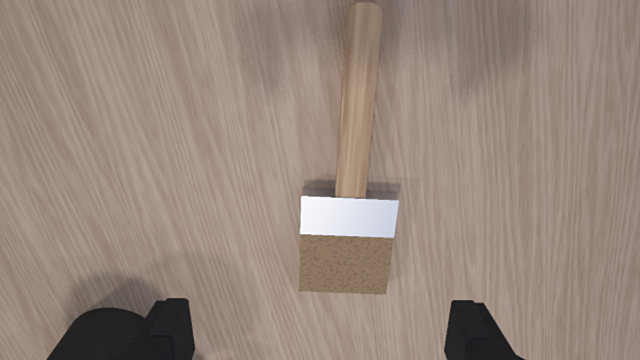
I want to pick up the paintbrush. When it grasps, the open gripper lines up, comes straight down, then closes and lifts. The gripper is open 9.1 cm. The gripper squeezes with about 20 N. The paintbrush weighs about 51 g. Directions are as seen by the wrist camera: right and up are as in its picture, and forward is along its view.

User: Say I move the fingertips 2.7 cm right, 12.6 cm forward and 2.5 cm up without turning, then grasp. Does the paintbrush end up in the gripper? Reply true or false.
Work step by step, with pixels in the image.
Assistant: Open fingertips: (290, 222) and (434, 222)
Their height above the table: 0.7 cm
Way in: clear.
The fingers overlap it by 0.6 cm from their tips.
Width at the pads: 5.9 cm
Once gripped, the pads press on it head-on.
Weight: about 51 g
Center of mass: (349, 198), 1.9 cm horizontally from the middle of where it's gripped
The pads can hold that.
Answer: true

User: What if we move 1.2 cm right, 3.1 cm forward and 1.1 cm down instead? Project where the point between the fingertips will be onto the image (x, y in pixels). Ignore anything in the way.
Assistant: (349, 329)

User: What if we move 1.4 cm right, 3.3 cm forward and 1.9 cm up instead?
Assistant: (353, 255)

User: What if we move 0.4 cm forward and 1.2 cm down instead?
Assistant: (319, 354)

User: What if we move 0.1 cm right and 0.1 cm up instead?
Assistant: (322, 322)
